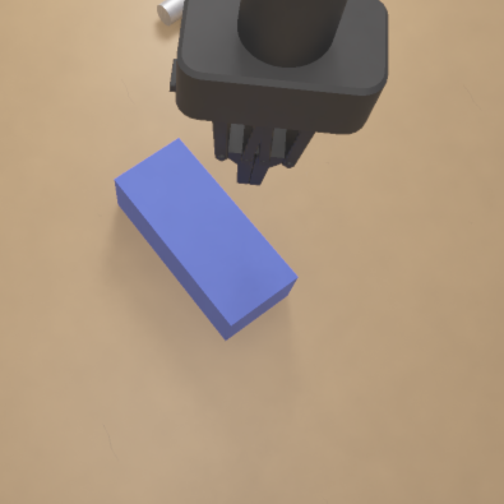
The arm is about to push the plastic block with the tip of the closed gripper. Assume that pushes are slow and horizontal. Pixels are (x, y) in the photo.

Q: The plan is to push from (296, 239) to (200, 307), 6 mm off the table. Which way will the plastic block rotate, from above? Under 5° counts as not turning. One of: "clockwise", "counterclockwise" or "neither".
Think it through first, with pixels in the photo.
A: In the photo, it goes mostly left.
The center of mass is at (201, 238). Projected to the push's height, it's at (200, 245).
The push's line passes below the center of mass.
Pushing left, below the center of mass, turns it clockwise.
Answer: clockwise
